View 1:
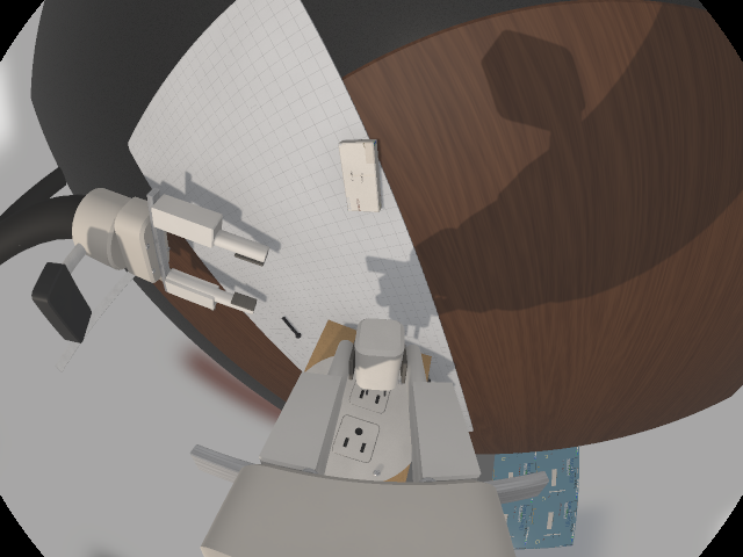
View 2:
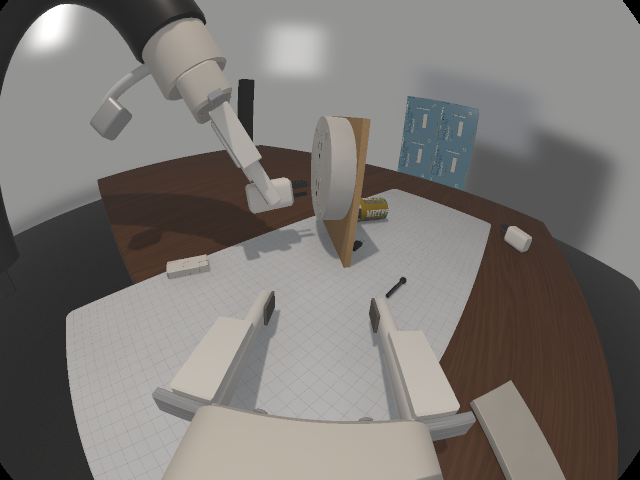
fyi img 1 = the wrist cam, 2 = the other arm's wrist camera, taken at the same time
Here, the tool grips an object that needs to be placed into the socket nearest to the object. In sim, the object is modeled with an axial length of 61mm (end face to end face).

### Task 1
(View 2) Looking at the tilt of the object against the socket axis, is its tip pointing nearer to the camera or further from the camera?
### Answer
further
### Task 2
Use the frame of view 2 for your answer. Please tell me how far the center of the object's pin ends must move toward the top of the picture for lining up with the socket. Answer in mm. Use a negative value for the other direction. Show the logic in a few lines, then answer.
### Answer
Tip at [305, 187], socket at [316, 188]
Gap along the axis ≈ 12.0 mm
Pushed straight in, it lands at [316, 187]
Its miss has a component of 0.2 px toward the top of the picture
Scale that way ≈ 0.94 px/mm
Offset = 0.2 / 0.94 = 0.2 mm
Final answer: -0.2
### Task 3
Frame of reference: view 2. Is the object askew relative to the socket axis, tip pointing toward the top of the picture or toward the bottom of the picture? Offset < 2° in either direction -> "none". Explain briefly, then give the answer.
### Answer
Tip at [305, 187]
50 mm back along its center line: [259, 196]
If it were straight, that would be at [257, 187]
The difference has a component of 8.8 px toward the bottom of the picture
At about 0.98 px/mm, that's 8.8 / 0.98 = 9.0 mm
Its rear end leans asin(9.0 / 50) = 10° that way, so its tip points toward the top of the picture
Final answer: up
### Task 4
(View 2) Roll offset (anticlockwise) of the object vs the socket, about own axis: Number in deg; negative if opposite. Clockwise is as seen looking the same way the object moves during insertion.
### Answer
+10
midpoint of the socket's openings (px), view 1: [371, 391]
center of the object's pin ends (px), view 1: [376, 386]
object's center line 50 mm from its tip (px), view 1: [379, 345]
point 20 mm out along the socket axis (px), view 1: [377, 382]
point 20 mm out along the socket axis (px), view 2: [298, 188]
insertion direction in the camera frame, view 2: [0.98, -0.02, 0.18]
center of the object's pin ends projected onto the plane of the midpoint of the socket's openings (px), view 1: [372, 391]
